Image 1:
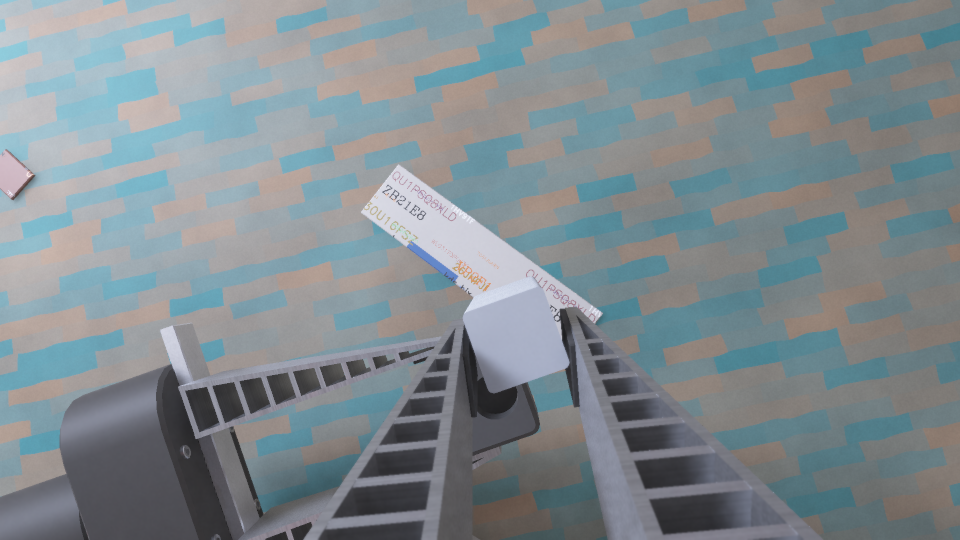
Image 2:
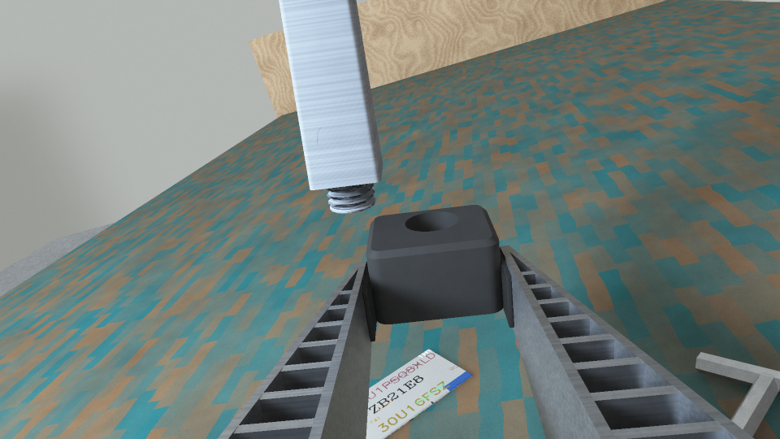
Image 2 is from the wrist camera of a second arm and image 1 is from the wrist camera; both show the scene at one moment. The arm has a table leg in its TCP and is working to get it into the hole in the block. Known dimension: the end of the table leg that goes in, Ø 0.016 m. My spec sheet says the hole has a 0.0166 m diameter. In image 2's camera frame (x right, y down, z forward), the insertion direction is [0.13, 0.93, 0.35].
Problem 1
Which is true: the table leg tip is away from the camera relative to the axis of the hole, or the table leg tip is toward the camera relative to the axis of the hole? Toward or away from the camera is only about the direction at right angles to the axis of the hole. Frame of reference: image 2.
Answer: Away
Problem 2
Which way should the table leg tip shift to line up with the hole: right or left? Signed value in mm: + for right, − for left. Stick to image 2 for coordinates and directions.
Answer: 24.2
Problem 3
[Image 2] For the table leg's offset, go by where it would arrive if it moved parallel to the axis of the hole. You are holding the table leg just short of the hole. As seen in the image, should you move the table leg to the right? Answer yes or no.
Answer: Yes
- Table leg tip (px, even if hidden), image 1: (513, 315)
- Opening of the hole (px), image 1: (494, 396)
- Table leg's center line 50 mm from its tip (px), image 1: (514, 326)
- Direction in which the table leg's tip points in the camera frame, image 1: [0.04, 0.00, 1.00]
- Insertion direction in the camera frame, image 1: [0.04, 0.00, 1.00]
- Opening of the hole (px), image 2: (431, 221)
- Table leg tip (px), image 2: (353, 205)
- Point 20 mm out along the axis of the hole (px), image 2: (424, 157)
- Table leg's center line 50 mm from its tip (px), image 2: (327, 50)
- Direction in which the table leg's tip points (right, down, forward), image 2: [0.13, 0.93, 0.35]
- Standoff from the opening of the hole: 2.5 mm
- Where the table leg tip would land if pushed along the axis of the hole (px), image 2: (354, 212)
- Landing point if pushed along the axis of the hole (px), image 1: (513, 314)
